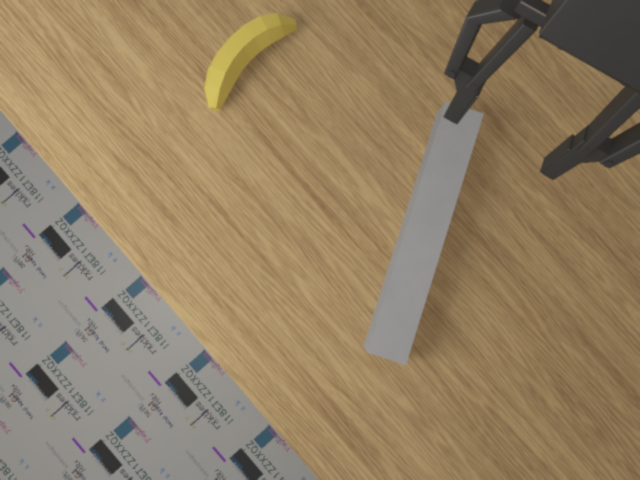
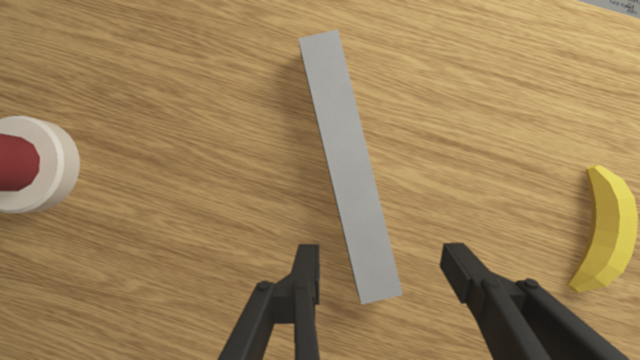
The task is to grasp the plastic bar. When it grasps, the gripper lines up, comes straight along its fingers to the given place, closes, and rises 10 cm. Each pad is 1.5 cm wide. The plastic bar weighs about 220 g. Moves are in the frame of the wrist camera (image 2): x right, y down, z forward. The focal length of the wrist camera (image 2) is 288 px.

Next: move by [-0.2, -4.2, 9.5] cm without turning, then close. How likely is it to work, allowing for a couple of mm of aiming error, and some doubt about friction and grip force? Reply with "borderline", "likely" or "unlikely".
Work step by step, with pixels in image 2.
Open fingertips: [316, 176] and [390, 175]
Their height above the table: 3.6 cm
Way in: clear.
Between the pads: nothing. They close 0.5 cm short of it.
Answer: unlikely

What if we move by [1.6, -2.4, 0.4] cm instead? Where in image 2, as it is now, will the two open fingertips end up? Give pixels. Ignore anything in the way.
[349, 209] and [467, 208]
